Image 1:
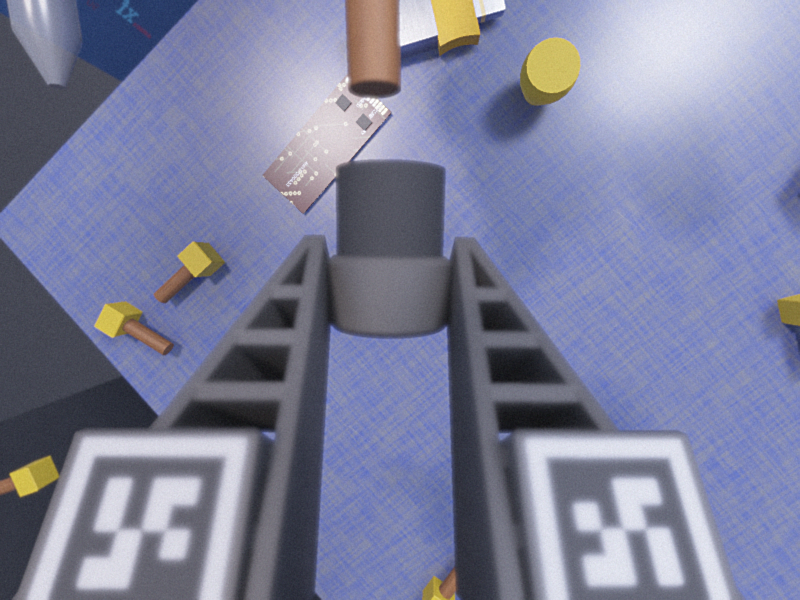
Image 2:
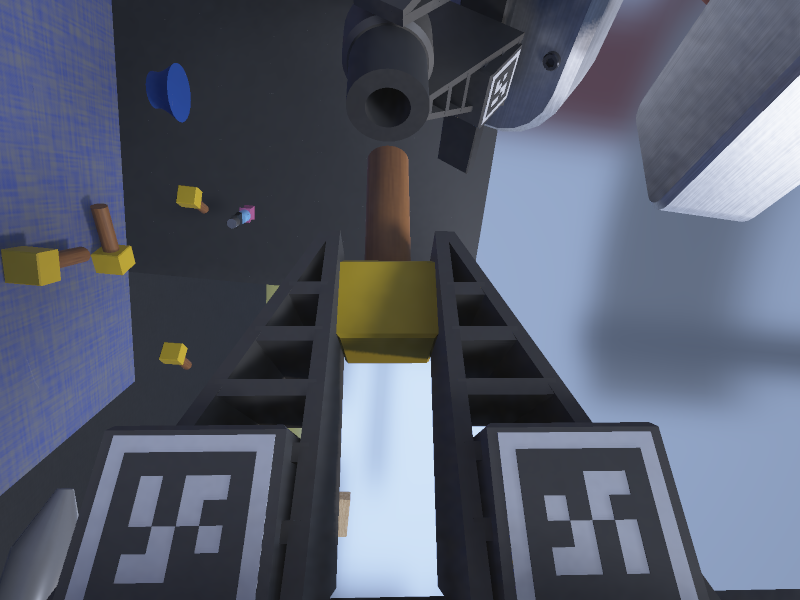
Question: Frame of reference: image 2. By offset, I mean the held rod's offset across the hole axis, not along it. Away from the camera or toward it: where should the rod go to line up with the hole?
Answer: Toward it

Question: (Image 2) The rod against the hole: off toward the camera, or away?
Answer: away

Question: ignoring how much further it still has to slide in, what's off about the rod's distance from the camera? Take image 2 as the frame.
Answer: it's too far

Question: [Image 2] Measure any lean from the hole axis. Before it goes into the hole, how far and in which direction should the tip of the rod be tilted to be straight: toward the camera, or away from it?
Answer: 2° away from the camera

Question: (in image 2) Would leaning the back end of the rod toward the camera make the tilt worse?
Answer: No
